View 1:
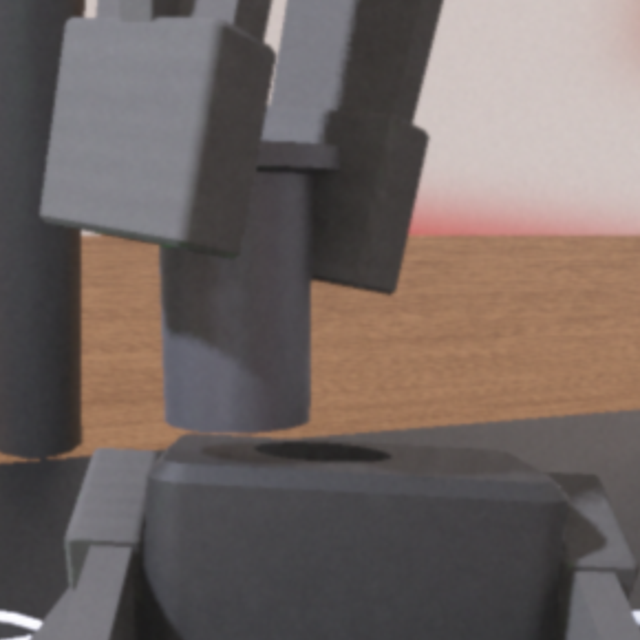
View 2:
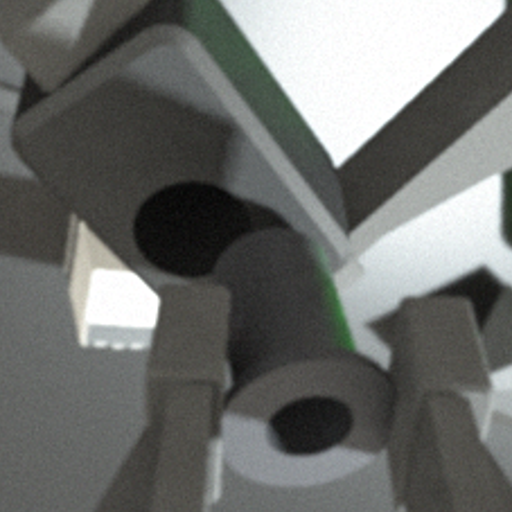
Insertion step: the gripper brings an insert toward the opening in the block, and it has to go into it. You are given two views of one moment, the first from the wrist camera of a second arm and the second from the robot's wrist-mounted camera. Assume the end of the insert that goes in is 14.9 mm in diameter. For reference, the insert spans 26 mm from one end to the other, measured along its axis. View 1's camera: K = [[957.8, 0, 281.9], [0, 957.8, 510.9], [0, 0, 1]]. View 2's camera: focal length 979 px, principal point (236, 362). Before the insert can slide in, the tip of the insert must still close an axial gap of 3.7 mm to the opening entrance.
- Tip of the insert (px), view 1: (237, 418)
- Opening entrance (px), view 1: (322, 451)
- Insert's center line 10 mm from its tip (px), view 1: (236, 319)
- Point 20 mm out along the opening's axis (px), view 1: (334, 263)
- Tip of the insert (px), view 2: (270, 276)
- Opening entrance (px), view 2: (192, 231)
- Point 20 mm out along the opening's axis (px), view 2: (193, 339)
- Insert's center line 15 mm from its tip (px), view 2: (291, 357)
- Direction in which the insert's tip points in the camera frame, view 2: [-0.14, -0.69, 0.71]
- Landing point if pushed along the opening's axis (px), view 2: (269, 258)
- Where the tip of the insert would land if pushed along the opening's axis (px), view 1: (236, 454)
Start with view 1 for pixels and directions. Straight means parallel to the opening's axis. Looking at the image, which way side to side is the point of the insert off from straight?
Right
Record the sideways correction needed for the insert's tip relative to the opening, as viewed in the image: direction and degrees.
Left, 3°
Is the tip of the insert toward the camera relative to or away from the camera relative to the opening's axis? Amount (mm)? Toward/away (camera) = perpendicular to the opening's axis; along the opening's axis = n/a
5.7 mm toward
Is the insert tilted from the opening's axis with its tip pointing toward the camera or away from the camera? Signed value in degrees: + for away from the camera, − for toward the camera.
5
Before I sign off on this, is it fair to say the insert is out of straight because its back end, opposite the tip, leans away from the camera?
No
